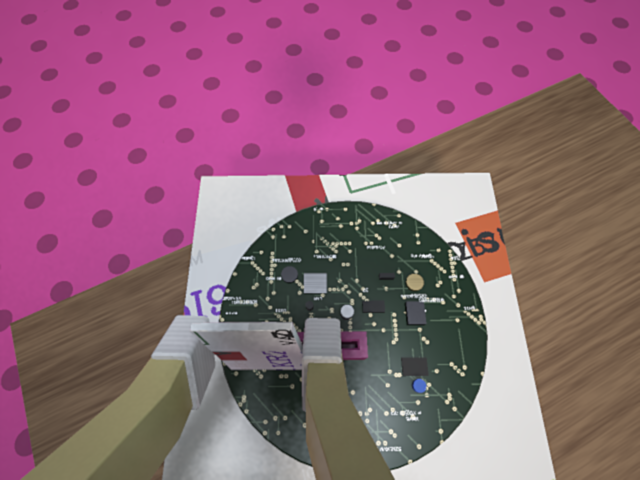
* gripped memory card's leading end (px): [270, 366]
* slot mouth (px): [326, 344]
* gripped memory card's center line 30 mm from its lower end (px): [242, 329]
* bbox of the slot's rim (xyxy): [295, 340, 358, 348]
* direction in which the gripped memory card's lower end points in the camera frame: [0.11, 0.57, 0.82]
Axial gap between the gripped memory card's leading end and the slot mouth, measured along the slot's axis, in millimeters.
Can't tell exactly when looking along the axis: roughly 26 to 42 mm. A side view would settle it.
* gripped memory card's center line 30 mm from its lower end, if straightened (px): [252, 359]
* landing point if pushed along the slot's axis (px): [281, 370]
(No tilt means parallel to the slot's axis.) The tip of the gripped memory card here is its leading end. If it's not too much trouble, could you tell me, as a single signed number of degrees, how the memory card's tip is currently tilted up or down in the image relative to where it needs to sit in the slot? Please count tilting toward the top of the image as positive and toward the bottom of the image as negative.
-13°
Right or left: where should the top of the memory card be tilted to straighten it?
right
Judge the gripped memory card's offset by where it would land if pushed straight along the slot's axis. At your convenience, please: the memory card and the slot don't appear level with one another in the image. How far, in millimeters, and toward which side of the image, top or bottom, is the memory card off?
Toward the bottom, 9.4 mm
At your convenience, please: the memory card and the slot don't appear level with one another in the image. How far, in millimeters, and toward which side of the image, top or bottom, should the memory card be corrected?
Toward the top, 9.4 mm
